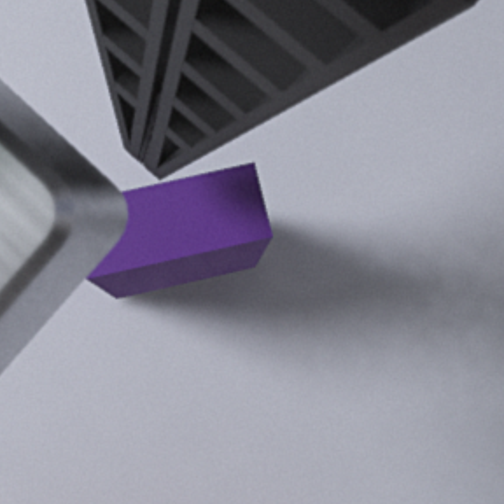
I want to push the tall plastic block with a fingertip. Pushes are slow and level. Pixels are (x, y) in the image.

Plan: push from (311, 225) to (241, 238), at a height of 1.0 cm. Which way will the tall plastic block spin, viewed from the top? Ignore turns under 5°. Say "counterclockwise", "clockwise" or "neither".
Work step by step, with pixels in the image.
In the image, it goes mostly left.
The center of mass is at (176, 239). Projected to the push's height, it's at (178, 251).
The push's line passes through the center of mass.
Pushing left, through the center of mass, slides it with almost no turn.
Answer: neither
